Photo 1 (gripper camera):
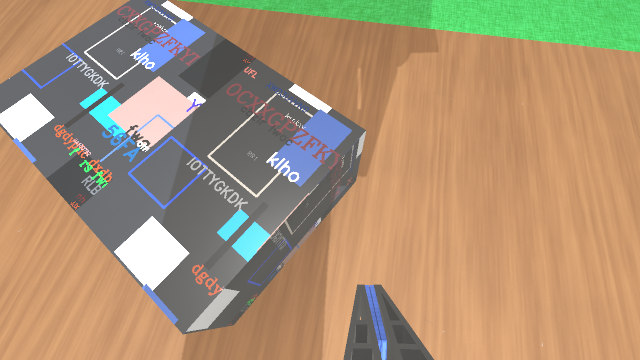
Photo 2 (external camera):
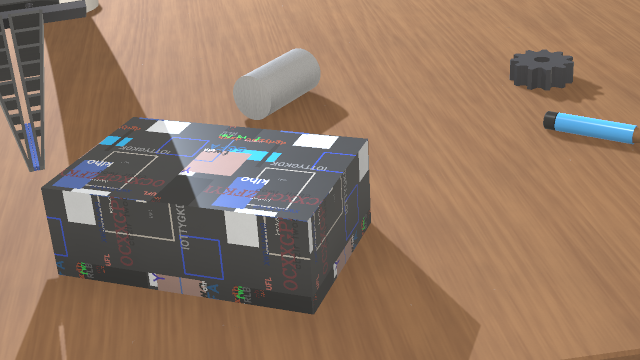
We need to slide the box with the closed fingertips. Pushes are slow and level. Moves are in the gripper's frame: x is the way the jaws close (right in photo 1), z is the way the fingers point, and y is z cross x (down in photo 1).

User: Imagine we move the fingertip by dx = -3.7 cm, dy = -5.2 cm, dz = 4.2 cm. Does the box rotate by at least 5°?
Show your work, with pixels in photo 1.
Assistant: The push goes from [368, 294] to [291, 158].
In photo 1, it goes mostly up.
The center of mass is at [188, 145]. Projected to the push's height, it's at [178, 134].
The push's line passes right of the center of mass.
Pushing up, right of the center of mass, turns it counterclockwise.
Answer: Yes

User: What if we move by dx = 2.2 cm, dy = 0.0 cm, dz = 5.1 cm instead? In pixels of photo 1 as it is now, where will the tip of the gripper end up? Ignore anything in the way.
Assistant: [394, 240]

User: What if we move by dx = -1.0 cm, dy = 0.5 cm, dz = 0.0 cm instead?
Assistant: [344, 303]

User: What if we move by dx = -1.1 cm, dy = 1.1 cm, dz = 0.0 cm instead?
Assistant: [342, 316]

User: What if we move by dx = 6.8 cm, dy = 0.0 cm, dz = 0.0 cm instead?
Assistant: [528, 296]
